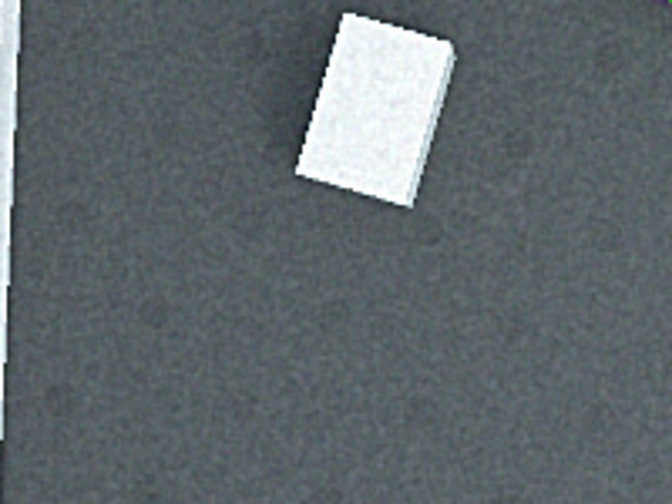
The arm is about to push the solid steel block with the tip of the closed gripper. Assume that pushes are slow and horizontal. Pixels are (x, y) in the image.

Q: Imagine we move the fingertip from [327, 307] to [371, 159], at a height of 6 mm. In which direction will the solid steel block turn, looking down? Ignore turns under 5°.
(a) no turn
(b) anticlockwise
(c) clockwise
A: a

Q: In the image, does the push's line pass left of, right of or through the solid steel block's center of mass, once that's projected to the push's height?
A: Through it

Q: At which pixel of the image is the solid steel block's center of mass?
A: [379, 112]

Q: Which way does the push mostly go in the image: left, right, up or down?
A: up
